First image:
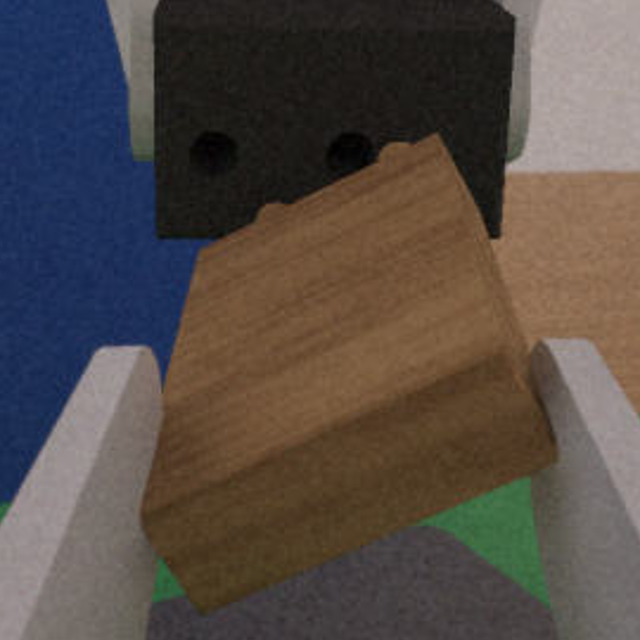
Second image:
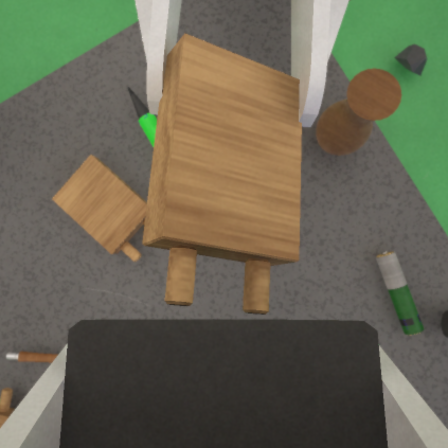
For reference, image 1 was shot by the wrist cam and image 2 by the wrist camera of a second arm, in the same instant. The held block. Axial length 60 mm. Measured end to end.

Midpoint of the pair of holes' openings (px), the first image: [282, 155]
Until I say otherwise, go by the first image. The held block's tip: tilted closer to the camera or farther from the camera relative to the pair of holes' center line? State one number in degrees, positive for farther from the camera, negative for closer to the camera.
-1.3
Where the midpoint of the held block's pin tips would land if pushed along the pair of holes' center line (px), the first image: [335, 184]
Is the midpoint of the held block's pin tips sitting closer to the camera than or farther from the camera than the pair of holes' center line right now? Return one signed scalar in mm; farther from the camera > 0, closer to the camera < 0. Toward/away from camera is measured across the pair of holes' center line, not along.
5.7
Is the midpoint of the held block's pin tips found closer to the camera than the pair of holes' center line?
No
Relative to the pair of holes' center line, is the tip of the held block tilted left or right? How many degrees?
4.5° right
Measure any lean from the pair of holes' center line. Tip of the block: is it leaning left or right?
Right.
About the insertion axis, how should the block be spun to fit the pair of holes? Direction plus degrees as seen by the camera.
CW 29.9°
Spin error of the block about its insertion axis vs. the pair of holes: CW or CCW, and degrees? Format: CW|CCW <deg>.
CCW 29.9
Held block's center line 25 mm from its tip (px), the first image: [339, 277]
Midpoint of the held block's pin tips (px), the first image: [337, 190]
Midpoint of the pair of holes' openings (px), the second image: [255, 319]
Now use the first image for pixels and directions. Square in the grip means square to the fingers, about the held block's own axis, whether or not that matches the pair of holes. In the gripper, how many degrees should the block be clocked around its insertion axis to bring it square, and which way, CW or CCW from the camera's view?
26.6° CW
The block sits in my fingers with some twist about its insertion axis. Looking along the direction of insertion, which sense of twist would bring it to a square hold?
Clockwise
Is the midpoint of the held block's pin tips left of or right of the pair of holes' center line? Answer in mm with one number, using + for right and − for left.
6.8
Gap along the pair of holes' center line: 2.1 mm
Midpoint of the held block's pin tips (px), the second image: [218, 309]
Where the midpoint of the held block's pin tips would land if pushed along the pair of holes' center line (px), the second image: [218, 319]
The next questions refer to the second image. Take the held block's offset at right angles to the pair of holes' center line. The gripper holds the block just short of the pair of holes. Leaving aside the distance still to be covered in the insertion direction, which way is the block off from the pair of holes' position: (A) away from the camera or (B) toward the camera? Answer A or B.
A
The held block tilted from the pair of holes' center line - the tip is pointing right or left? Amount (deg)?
4.1° left
